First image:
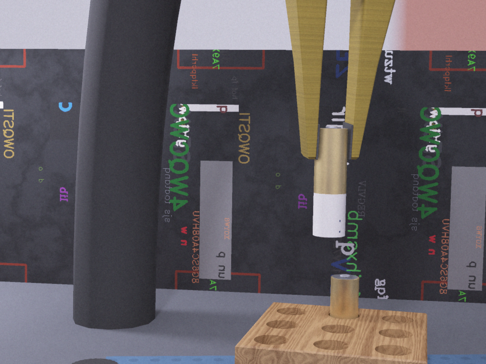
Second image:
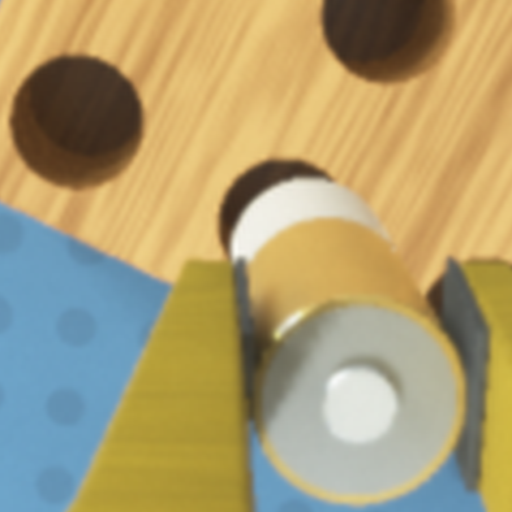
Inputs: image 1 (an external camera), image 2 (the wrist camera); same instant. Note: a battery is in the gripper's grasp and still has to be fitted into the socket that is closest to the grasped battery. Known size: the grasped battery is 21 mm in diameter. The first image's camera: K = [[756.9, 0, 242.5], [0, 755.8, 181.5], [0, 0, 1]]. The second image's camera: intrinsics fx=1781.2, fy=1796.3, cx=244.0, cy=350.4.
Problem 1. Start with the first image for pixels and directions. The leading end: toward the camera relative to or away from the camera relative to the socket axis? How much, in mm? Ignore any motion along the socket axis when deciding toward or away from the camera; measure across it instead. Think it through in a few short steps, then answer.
Leading end at (328, 235), socket at (331, 344)
Gap along the axis ≈ 70.3 mm
Pushed straight in, it lands at (326, 341)
Its miss has a component of 3.4 px away from the camera
Scale that way ≈ 0.44 px/mm
Offset = 3.4 / 0.44 = 7.7 mm
Final answer: 7.7 mm away
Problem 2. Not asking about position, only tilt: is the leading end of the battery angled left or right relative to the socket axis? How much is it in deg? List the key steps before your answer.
Leading end at (328, 235)
50 mm back along its center line: (330, 159)
If it were straight, that would be at (330, 159)
The difference has a component of 0.0 px right
At about 1.56 px/mm, that's 0.0 / 1.56 = 0.0 mm
Its back end leans asin(0.0 / 50) = 0° that way
Final answer: 0°
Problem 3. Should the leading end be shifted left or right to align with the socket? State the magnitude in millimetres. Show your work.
Leading end at (328, 235), socket at (331, 344)
Gap along the axis ≈ 70.3 mm
Pushed straight in, it lands at (326, 341)
Its miss has a component of 5.1 px left
Scale that way ≈ 1.54 px/mm
Offset = 5.1 / 1.54 = 3.3 mm
Final answer: 3.3 mm right
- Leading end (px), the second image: (309, 256)
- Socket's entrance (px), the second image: (283, 223)
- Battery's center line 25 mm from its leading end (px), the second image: (323, 298)
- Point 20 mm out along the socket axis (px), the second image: (290, 246)
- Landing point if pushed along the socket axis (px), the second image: (281, 174)
